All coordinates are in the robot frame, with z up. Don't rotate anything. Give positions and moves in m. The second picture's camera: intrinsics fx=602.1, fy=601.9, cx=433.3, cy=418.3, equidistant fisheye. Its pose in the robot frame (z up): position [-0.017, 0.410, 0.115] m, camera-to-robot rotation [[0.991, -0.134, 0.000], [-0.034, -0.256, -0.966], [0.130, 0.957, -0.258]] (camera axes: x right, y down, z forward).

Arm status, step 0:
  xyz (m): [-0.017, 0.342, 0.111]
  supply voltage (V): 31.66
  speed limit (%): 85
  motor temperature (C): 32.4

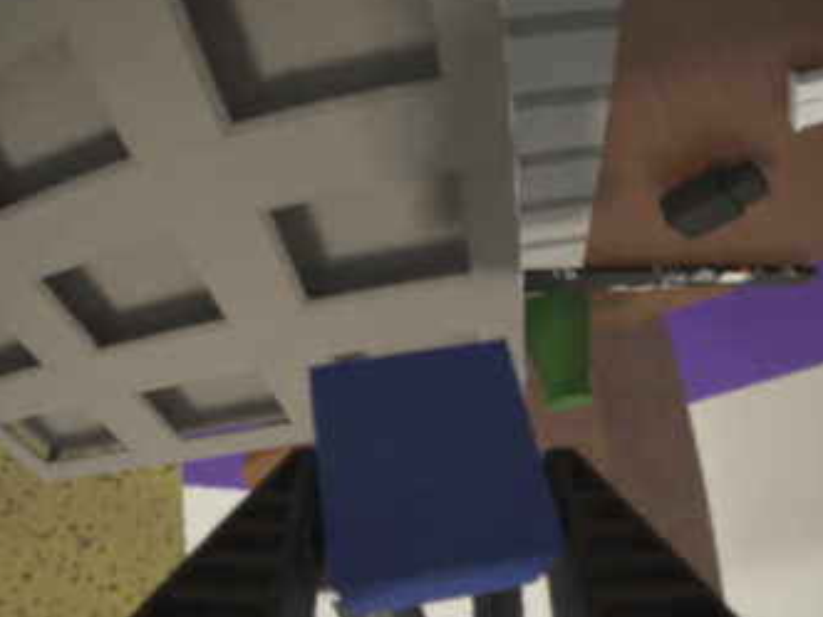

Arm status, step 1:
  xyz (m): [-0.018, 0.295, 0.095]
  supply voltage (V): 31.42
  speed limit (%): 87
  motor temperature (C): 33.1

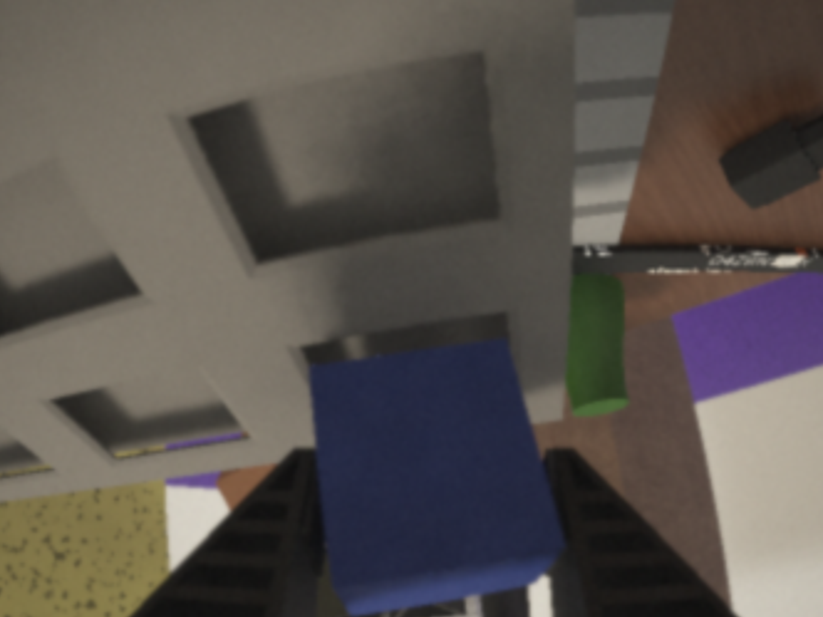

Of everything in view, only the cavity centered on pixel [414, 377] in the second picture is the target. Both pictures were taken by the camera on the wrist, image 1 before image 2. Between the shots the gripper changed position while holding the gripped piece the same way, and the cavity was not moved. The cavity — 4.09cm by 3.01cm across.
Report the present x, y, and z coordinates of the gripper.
[-0.018, 0.295, 0.095]
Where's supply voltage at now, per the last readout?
31.42 V
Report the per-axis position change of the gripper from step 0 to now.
[-0.001, -0.047, -0.016]
